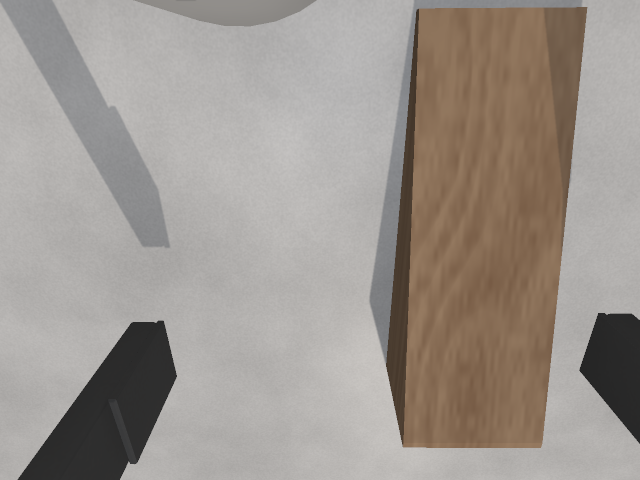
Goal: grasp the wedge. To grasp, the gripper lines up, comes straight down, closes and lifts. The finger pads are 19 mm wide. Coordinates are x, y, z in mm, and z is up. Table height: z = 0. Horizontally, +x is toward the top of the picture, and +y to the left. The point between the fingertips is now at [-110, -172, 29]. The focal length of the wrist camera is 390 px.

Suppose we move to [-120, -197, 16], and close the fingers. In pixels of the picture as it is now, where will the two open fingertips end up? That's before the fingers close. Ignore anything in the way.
[272, 347] and [634, 341]

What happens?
It's held firmly, and lifts cleanly.

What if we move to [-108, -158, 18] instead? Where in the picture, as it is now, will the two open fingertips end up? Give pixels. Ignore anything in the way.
[133, 318] and [516, 311]
